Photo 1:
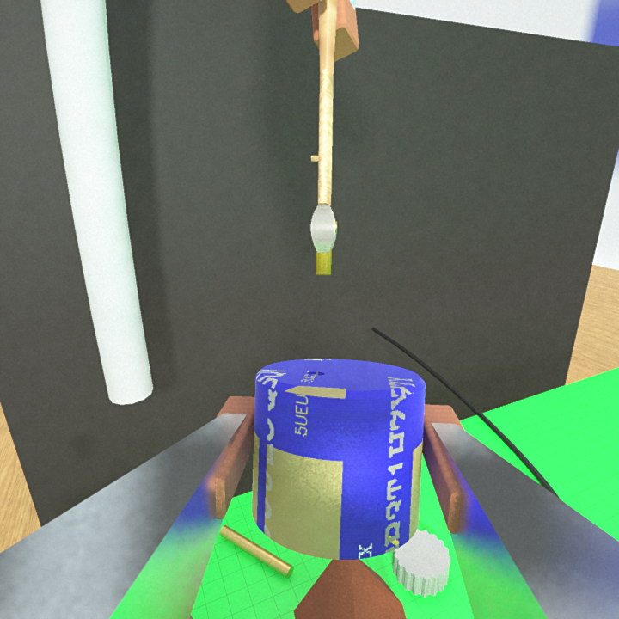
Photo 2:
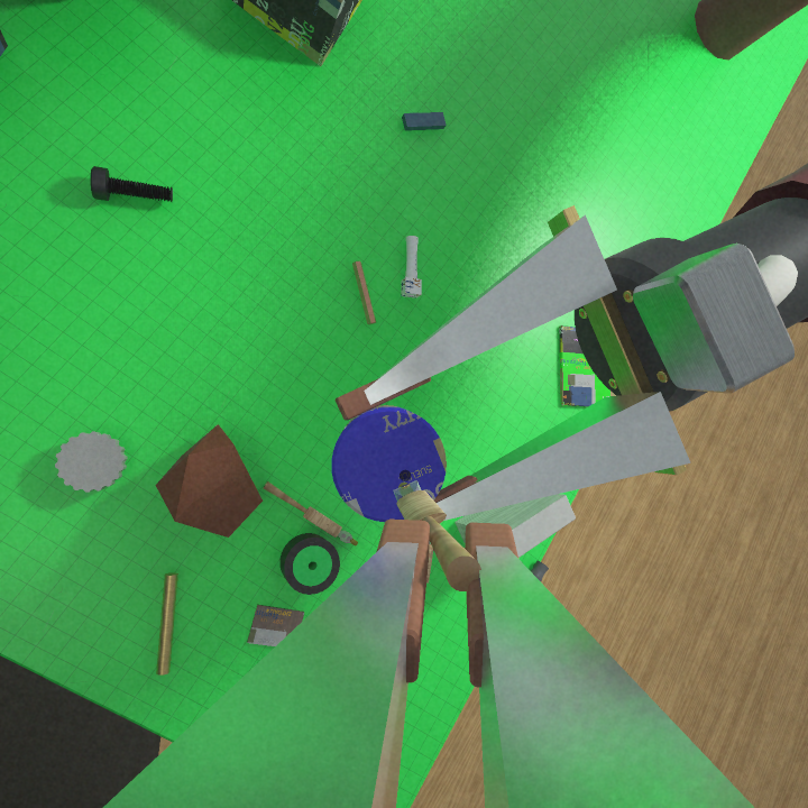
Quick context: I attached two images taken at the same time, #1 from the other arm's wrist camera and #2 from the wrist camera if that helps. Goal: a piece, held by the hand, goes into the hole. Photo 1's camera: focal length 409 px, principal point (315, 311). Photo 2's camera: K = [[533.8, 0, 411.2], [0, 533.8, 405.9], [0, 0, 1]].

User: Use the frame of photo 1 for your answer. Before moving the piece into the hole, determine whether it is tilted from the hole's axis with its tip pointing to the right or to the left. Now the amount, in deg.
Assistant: right, 1°
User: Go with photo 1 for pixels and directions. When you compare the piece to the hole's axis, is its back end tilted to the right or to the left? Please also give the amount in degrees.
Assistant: left, 1°
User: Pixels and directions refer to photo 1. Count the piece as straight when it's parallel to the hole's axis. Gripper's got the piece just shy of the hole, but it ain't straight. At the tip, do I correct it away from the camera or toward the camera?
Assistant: Toward
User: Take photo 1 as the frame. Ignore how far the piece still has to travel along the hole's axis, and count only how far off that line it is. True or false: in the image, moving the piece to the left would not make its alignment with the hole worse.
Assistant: True
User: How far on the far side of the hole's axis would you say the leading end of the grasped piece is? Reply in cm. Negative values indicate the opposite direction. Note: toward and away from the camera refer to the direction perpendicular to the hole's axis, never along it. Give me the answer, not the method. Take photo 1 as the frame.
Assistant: 0.2
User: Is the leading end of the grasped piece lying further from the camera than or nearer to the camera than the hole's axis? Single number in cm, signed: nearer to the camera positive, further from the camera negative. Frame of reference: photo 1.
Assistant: -0.2
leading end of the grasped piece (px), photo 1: (323, 274)
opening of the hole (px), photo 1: (316, 373)
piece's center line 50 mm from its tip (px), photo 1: (327, 46)
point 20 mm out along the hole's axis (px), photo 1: (319, 286)
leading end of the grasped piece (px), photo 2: (404, 488)
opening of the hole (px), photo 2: (405, 475)
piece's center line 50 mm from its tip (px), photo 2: (434, 530)
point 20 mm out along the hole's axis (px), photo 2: (410, 486)
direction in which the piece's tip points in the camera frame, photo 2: [-0.14, -0.02, 0.99]
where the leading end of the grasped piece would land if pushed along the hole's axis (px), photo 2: (399, 476)
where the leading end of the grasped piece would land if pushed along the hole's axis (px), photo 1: (319, 372)
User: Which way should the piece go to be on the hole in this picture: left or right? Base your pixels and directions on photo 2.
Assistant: right
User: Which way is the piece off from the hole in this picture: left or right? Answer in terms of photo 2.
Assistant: left
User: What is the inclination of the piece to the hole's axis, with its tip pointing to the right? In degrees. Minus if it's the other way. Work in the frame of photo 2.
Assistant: -3
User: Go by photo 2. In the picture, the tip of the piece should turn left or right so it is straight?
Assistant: right
